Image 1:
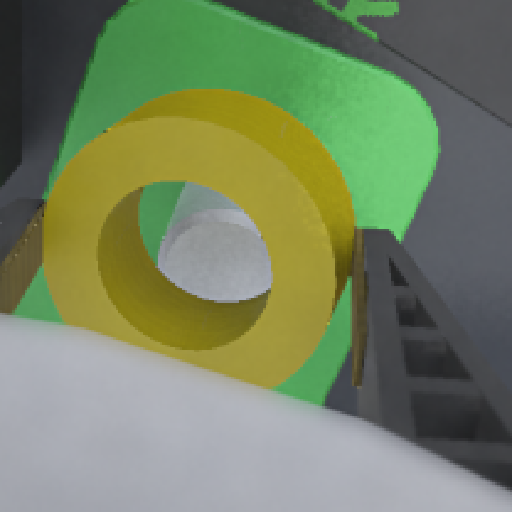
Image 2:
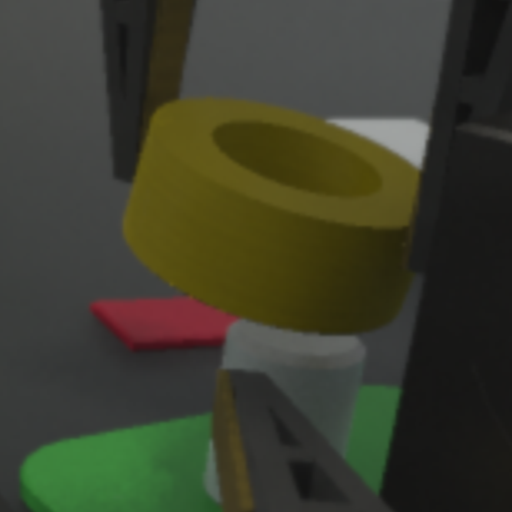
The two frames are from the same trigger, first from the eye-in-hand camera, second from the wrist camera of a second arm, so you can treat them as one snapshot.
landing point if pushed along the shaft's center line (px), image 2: [246, 352]
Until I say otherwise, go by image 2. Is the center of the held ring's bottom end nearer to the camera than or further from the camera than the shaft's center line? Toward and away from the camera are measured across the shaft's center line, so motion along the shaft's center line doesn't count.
nearer
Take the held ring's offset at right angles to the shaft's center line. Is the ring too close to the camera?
Yes.
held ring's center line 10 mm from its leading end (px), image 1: [192, 255]
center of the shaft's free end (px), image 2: [297, 332]
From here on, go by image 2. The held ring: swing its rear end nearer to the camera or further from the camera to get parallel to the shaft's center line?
further
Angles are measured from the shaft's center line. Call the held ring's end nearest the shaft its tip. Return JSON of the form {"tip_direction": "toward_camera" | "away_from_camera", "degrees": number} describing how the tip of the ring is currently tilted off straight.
{"tip_direction": "away_from_camera", "degrees": 5.4}
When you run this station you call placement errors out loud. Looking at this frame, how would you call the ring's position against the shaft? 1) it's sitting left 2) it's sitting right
1
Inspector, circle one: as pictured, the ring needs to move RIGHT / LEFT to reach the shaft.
Right
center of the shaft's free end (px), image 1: [220, 273]
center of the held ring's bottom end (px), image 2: [261, 261]
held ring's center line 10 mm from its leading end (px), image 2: [287, 186]
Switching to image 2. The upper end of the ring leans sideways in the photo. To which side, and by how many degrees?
Right, 9.1°
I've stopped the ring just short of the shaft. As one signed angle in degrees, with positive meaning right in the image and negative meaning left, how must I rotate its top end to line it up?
-9.1°
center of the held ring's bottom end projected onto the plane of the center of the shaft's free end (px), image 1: [226, 192]
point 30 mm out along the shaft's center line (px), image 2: [338, 102]
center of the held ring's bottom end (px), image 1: [217, 225]
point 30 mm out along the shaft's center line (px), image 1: [194, 382]
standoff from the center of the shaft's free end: 0.0118 m
